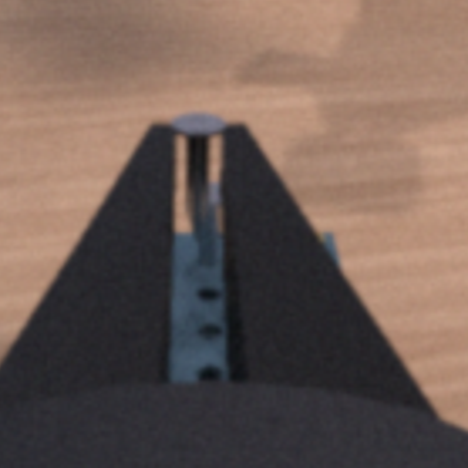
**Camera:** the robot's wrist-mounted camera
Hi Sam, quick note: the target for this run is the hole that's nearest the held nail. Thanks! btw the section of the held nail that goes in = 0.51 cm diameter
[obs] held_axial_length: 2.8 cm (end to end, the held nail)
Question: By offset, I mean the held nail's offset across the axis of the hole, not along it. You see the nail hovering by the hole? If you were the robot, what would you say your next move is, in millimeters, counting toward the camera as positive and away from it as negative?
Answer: -2.3 mm

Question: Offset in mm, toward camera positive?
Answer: 2.3 mm

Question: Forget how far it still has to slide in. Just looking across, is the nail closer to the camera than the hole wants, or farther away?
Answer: closer

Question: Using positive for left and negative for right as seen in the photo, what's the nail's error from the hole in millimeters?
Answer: +2.6 mm
